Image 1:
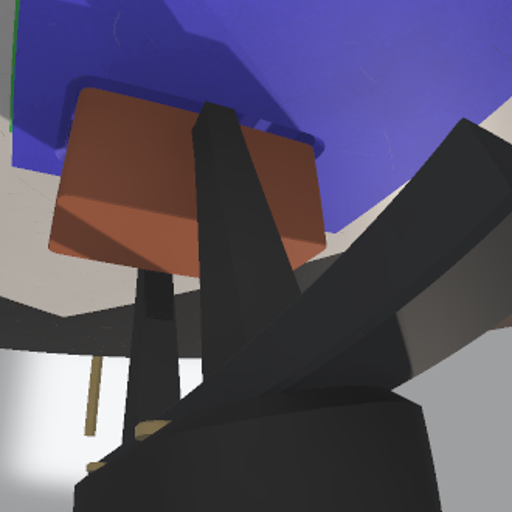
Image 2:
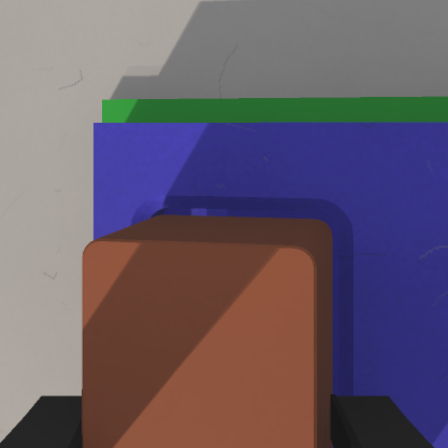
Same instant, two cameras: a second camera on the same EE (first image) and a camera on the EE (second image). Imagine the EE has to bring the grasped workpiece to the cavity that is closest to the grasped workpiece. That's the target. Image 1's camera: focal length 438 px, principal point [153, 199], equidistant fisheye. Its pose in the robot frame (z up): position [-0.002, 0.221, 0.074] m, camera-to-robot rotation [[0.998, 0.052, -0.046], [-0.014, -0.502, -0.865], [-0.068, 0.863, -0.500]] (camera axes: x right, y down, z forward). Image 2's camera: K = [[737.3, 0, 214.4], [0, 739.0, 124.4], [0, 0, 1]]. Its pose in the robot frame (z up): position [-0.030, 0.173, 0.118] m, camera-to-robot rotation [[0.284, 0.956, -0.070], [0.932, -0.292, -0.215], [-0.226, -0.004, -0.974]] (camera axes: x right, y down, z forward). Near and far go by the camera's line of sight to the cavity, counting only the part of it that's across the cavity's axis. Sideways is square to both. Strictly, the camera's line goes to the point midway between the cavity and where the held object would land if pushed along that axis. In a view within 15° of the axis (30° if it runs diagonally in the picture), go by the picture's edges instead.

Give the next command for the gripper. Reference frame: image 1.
It's lined up and straight, so push it straight in.
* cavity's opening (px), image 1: [187, 151]
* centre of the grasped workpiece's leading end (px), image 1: [187, 151]
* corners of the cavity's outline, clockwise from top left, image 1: [78, 80], [321, 144], [262, 202], [62, 159]
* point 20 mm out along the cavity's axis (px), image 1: [184, 232]
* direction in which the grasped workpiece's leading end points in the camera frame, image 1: [0.07, -0.86, 0.50]
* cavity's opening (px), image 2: [238, 400]
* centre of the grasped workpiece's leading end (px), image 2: [237, 401]
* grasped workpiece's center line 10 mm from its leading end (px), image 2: [221, 429]
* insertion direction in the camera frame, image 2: [0.23, 0.00, 0.97]
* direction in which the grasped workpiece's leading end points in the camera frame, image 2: [0.23, 0.00, 0.97]
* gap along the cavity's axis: 0.2 mm
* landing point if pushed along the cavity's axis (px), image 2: [237, 400]
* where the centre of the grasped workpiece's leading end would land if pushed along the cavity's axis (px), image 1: [187, 151]
